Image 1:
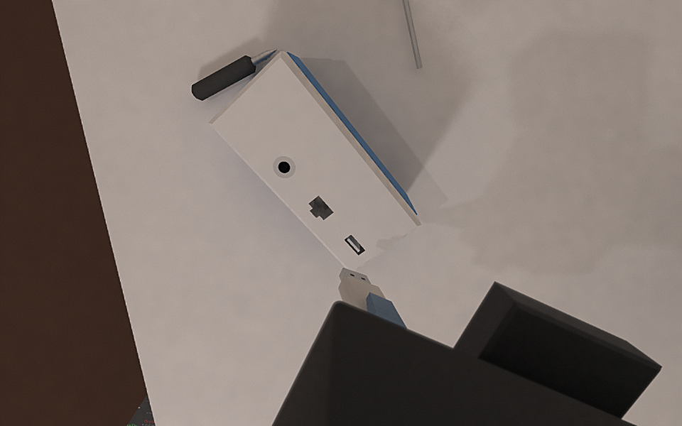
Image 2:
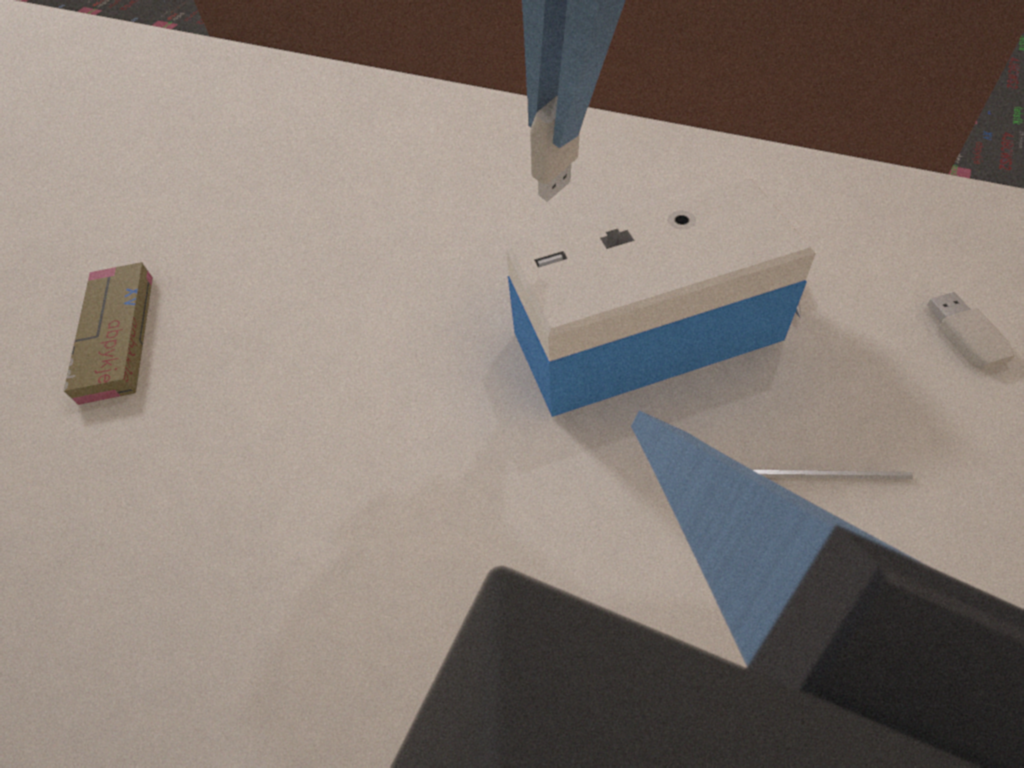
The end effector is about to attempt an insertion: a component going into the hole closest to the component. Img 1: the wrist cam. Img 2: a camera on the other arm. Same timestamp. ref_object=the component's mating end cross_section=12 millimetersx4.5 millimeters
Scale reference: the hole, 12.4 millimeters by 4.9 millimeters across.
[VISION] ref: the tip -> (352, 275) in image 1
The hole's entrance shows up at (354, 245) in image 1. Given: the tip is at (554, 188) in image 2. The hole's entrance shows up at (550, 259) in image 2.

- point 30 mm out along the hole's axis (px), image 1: (356, 275)
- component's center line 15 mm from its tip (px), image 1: (360, 292)
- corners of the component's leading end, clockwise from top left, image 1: (342, 267), (366, 275), (362, 283), (338, 276)
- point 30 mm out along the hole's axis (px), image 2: (548, 197)
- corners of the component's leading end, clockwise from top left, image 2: (537, 195), (561, 174), (570, 182), (547, 202)
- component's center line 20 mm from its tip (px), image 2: (555, 149)
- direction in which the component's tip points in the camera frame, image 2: [0.05, 0.38, 0.92]
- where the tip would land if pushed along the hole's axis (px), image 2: (556, 257)
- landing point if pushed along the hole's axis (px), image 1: (352, 241)
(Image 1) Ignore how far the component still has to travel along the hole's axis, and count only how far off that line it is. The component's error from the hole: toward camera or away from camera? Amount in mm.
Toward camera, 2 mm.
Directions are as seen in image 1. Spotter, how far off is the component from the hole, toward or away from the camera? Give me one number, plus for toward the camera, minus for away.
+2 mm
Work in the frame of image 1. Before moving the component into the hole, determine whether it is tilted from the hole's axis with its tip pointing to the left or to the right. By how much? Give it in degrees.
left, 12 degrees
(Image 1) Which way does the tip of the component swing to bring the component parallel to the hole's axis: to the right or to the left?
right
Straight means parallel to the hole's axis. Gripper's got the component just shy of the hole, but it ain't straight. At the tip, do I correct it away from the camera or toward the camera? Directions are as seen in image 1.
Toward
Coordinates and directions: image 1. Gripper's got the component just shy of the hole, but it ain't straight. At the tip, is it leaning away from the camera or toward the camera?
Away
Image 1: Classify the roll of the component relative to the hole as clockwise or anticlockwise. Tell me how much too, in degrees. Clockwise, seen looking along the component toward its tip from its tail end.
anticlockwise, 26 degrees
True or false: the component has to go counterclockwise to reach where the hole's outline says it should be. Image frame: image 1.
False.
